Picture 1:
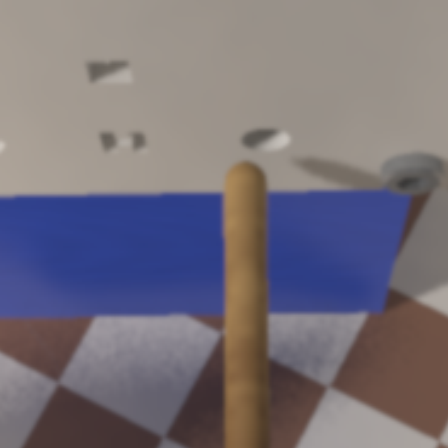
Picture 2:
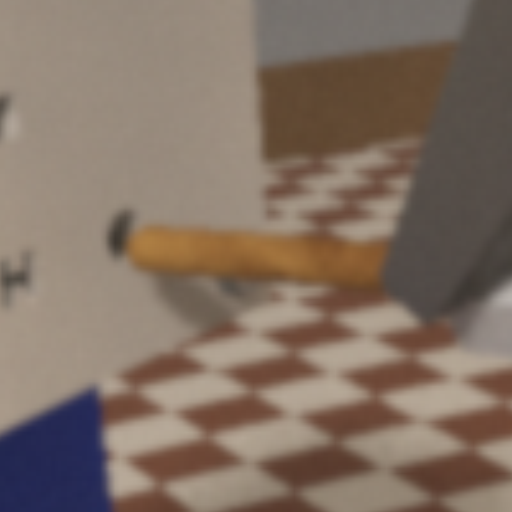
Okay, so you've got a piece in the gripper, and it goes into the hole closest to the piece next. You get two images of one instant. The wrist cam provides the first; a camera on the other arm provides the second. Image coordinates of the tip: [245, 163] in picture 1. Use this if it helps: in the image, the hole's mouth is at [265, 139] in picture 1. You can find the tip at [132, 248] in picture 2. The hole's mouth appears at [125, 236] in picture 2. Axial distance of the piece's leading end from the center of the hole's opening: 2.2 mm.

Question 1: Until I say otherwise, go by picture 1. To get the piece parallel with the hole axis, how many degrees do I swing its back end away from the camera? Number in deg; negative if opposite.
1
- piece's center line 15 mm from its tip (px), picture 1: [246, 309]
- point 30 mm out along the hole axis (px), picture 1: [268, 440]
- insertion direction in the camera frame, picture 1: [0.00, -0.98, 0.22]
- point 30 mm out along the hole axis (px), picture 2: [421, 267]
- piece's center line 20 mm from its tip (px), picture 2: [325, 262]
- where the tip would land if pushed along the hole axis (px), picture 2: [111, 246]
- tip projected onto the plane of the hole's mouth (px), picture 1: [245, 142]

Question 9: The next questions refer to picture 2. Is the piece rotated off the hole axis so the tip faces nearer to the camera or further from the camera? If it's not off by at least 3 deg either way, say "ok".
ok
